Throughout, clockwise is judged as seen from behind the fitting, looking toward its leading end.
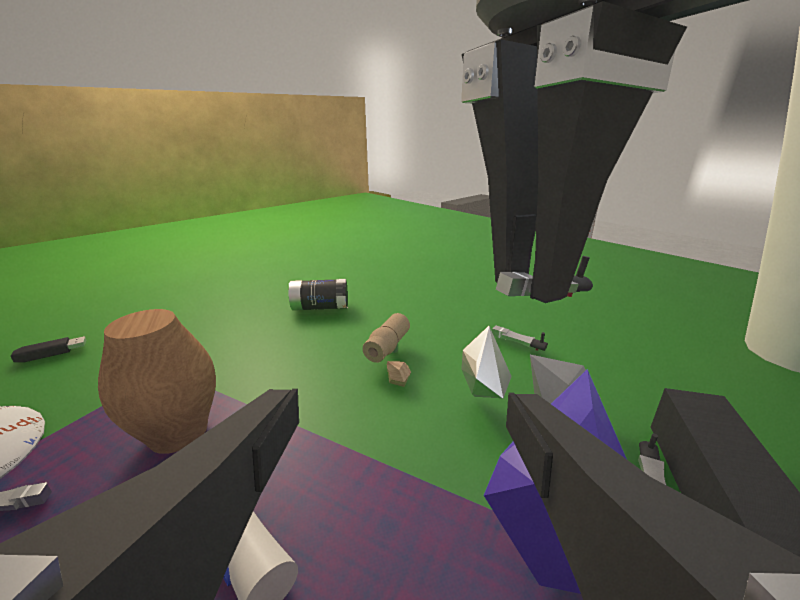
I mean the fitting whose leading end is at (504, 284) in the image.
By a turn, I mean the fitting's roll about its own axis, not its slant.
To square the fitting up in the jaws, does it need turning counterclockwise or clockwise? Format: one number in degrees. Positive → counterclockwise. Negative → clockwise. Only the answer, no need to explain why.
-4
